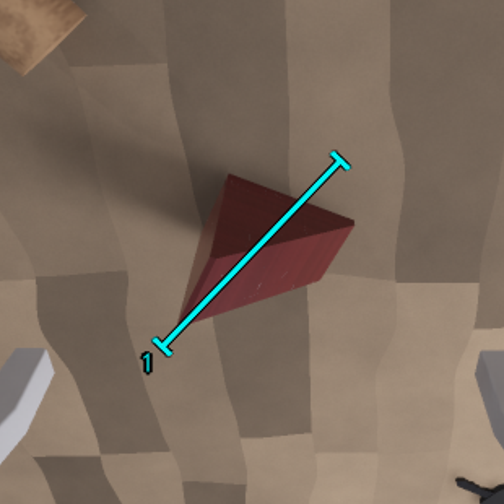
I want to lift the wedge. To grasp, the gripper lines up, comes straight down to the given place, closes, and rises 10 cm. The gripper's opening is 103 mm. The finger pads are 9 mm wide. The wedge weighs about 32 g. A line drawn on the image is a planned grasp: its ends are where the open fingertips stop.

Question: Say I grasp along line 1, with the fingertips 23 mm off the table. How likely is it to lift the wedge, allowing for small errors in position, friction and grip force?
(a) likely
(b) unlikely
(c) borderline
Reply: a
